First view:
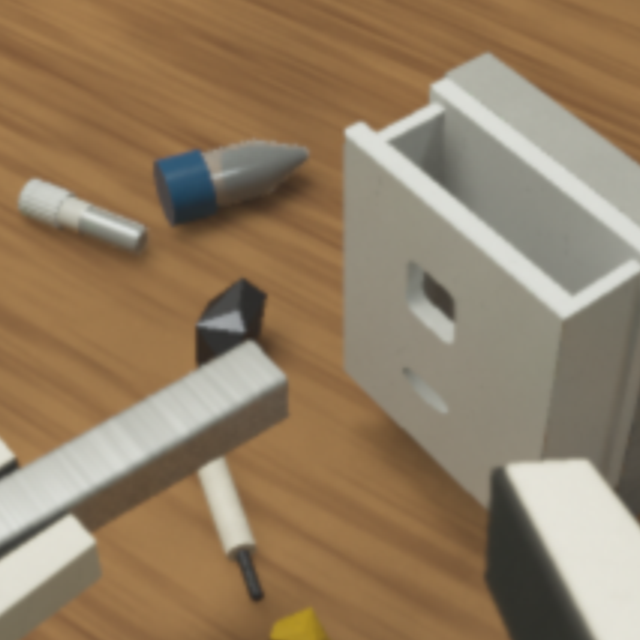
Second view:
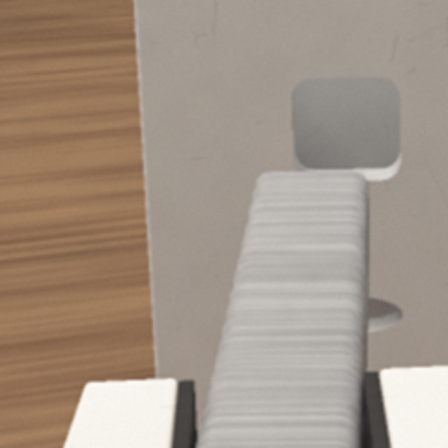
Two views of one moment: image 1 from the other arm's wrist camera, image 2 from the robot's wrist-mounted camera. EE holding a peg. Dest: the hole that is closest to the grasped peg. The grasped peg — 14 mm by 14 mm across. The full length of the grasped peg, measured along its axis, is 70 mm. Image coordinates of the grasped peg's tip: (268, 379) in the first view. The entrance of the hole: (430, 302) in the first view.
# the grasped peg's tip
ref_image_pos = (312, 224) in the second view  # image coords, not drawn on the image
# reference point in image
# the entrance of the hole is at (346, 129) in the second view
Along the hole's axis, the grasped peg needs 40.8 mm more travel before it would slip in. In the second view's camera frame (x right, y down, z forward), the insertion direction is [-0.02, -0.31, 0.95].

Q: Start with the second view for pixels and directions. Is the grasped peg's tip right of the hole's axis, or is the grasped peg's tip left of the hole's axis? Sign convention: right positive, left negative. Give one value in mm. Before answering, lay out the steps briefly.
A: Tip at (312, 224), hole at (346, 129)
Gap along the axis ≈ 40.8 mm
Pushed straight in, it lands at (325, 122)
Its miss has a component of 22.0 px left
Scale that way ≈ 6.78 px/mm
Offset = 22.0 / 6.78 = 3.2 mm
So: -3.2
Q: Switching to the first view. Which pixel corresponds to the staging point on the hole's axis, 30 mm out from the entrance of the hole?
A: (319, 367)
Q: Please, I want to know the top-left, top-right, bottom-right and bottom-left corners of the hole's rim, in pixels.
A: (407, 255), (456, 298), (452, 348), (405, 305)
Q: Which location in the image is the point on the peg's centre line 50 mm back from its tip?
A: (61, 498)
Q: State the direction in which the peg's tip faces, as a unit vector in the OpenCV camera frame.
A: [0.81, -0.44, 0.40]
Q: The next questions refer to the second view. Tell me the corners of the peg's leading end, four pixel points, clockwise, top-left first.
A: (254, 172), (368, 171), (370, 276), (258, 277)
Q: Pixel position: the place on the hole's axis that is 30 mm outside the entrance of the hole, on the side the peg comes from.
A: (341, 201)
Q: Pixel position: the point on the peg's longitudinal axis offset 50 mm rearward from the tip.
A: (289, 420)
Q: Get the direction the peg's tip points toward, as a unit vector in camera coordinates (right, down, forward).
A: [-0.02, -0.31, 0.95]
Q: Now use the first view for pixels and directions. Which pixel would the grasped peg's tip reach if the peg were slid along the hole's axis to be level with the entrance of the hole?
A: (421, 290)
